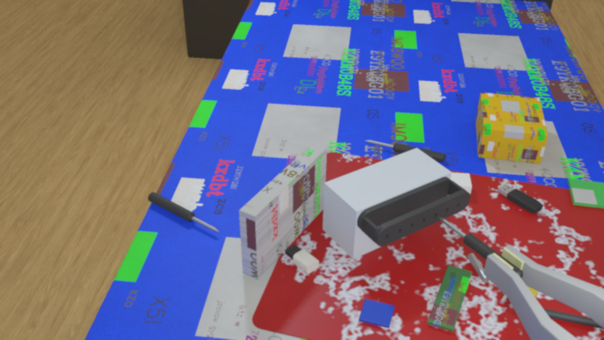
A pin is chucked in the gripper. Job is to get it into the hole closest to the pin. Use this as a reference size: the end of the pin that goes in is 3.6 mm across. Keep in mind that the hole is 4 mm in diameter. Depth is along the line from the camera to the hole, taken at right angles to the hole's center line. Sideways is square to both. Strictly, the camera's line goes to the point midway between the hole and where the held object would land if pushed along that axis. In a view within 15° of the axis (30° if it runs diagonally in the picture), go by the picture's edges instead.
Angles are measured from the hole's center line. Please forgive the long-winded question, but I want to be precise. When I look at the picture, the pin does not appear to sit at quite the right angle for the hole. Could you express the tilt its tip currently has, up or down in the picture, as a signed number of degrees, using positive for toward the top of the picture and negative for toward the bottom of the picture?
-1.6°
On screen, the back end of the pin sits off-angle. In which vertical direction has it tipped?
Up
